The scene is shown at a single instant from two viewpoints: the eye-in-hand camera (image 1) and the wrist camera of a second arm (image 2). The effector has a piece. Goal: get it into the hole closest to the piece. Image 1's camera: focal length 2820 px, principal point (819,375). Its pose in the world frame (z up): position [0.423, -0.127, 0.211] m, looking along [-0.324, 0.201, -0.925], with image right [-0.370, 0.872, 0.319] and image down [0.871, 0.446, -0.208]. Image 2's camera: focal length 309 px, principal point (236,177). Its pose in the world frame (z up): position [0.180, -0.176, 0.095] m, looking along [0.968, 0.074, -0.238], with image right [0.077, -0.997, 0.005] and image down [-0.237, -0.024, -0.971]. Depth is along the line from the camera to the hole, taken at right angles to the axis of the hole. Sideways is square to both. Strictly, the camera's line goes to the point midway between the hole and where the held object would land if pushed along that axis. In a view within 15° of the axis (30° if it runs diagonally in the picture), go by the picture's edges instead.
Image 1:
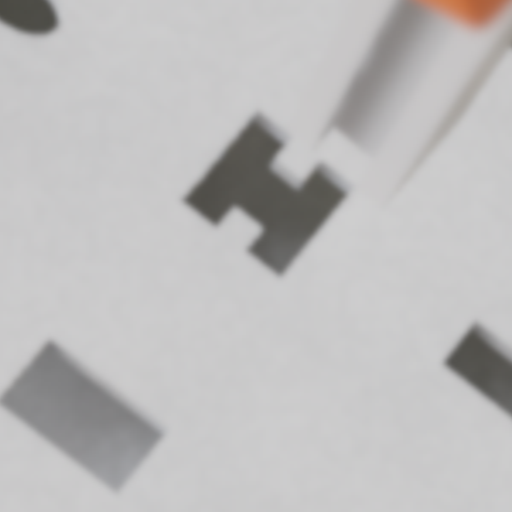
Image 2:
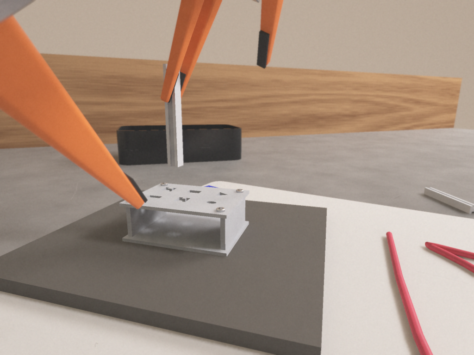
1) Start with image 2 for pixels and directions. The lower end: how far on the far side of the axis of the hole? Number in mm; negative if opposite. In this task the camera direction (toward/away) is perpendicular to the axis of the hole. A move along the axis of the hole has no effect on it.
1.4
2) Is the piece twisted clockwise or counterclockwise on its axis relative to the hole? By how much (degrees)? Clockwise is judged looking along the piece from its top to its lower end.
clockwise, 2°
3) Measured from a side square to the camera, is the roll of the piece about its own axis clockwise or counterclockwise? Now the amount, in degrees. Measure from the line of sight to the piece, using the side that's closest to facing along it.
Can't tell exactly from this view: probably between 57° clockwise and 16° clockwise. A closer look or another angle would help.
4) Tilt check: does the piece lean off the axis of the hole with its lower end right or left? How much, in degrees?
0°
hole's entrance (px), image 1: (268,193)
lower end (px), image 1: (373,125)
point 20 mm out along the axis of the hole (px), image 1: (316,101)
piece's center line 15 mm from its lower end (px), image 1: (422,42)
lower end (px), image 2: (175,165)
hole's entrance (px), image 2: (182,199)
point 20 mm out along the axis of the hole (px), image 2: (180,169)
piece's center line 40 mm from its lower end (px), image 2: (172,100)
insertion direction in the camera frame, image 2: [-0.01, 0.97, 0.24]
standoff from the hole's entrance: 22.1 mm
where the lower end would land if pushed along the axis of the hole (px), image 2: (177,199)
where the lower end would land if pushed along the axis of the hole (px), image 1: (314,224)
